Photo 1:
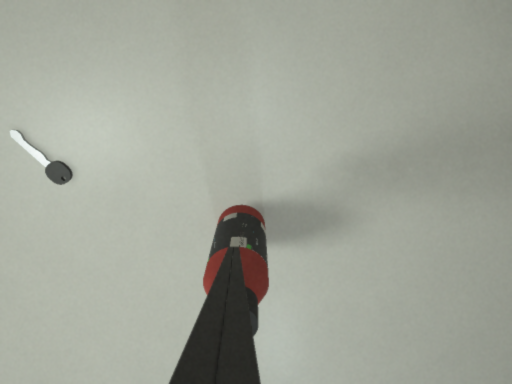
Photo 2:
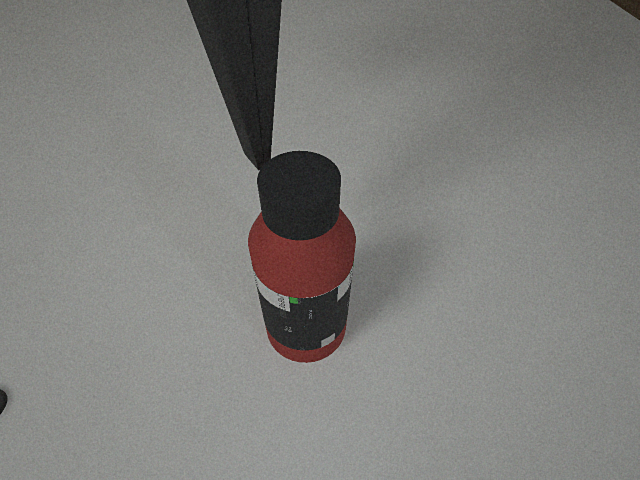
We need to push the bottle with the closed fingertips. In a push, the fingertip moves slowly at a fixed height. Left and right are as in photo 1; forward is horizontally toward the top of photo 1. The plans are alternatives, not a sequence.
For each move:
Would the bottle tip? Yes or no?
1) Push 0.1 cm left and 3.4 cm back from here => Yes
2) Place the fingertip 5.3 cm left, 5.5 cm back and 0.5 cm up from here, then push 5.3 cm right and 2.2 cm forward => Yes
